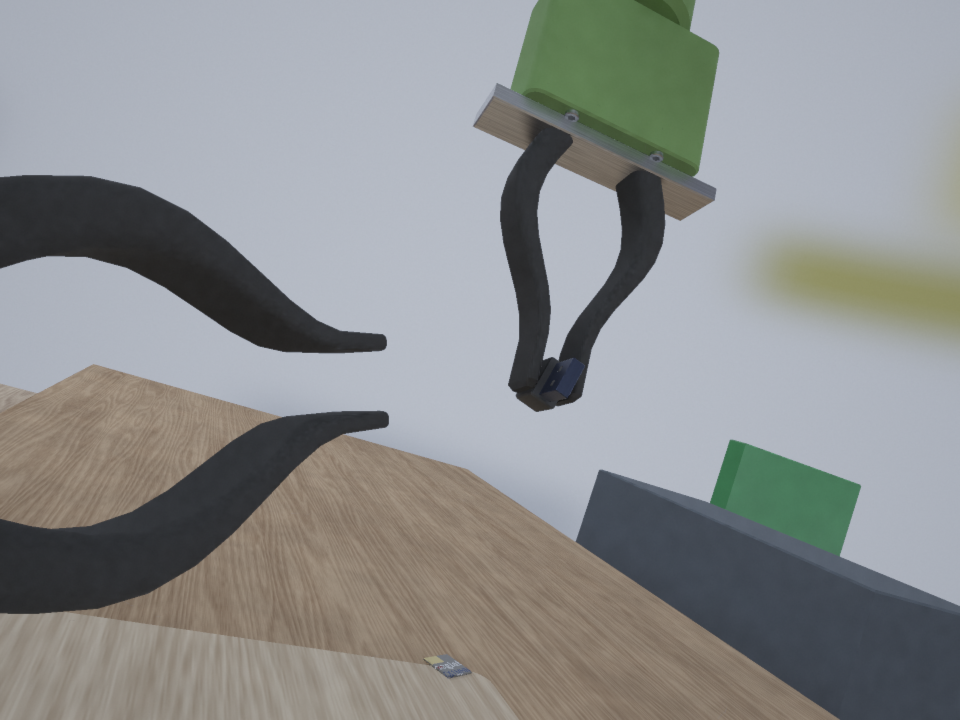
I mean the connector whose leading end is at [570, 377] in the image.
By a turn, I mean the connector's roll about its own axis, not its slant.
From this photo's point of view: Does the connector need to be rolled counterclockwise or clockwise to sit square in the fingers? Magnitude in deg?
counterclockwise, 16°
